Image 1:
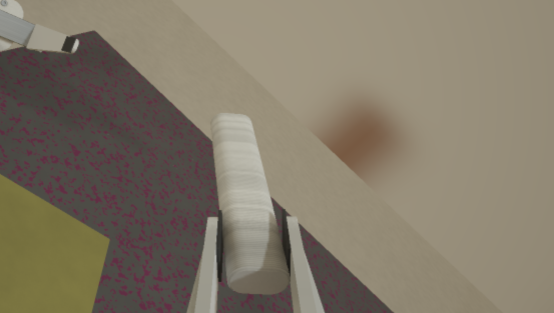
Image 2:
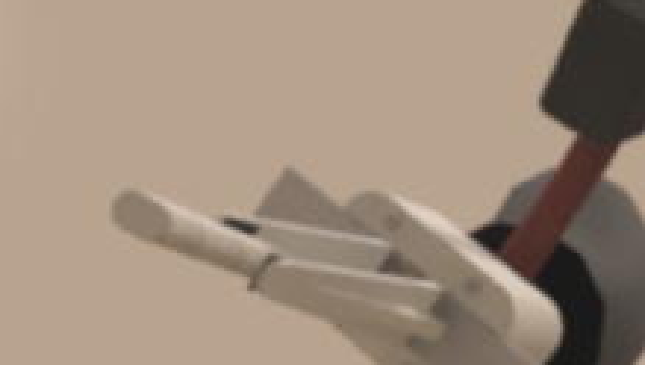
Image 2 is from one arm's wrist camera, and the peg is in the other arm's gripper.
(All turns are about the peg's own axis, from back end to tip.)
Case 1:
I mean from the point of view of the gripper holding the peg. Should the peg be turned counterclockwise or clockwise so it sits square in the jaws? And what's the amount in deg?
11° counterclockwise
